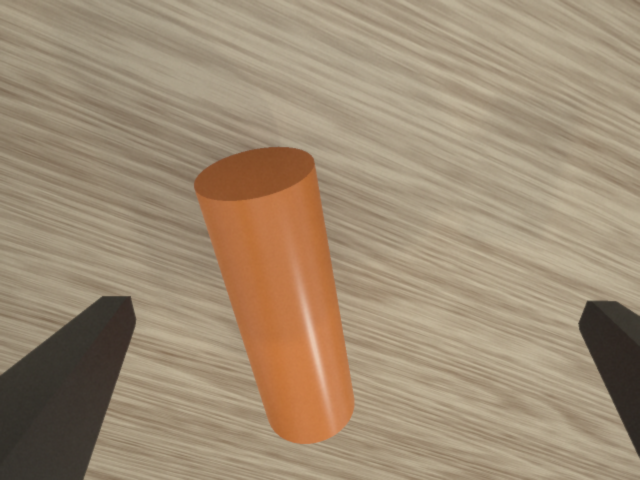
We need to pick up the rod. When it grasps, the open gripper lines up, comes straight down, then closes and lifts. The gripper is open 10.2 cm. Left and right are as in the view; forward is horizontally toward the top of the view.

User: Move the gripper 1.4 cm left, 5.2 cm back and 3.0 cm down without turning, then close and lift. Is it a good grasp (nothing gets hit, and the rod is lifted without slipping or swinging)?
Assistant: No

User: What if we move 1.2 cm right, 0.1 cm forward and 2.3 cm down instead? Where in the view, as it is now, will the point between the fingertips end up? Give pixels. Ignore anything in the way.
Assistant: (396, 249)

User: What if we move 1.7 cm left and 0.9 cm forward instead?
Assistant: (282, 277)

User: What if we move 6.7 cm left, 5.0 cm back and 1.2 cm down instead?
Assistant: (127, 411)
